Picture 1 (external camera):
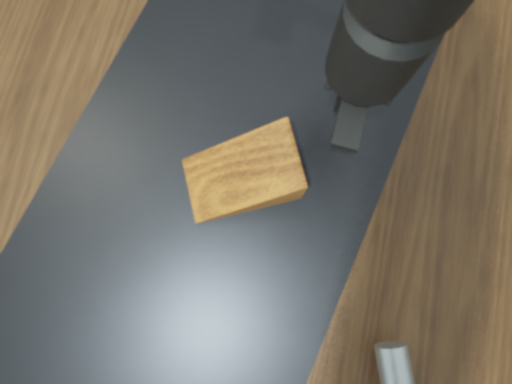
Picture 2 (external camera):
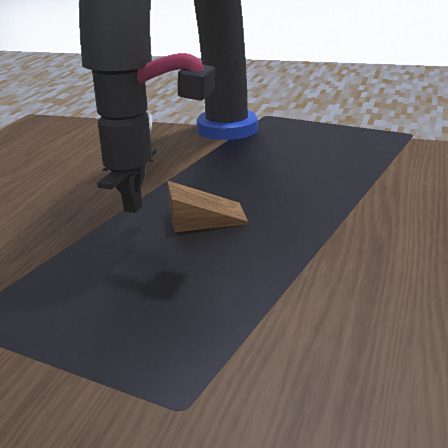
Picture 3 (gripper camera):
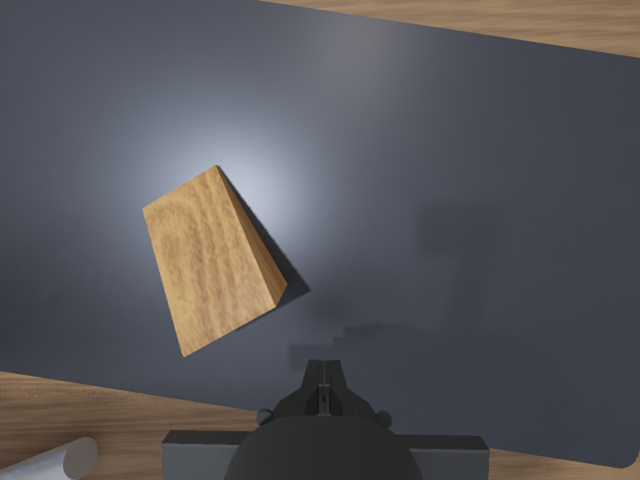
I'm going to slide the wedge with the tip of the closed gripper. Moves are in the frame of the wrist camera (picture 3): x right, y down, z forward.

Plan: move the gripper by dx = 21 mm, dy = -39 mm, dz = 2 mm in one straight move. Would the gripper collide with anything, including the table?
No

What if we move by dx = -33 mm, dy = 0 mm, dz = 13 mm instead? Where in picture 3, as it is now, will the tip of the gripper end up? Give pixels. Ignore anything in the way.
(260, 360)

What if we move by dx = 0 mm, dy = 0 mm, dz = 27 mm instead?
(323, 349)

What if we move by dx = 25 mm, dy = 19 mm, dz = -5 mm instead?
(380, 421)

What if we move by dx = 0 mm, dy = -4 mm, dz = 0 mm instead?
(324, 364)

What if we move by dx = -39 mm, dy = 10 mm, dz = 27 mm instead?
(255, 367)

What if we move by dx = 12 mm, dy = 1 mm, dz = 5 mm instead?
(348, 370)
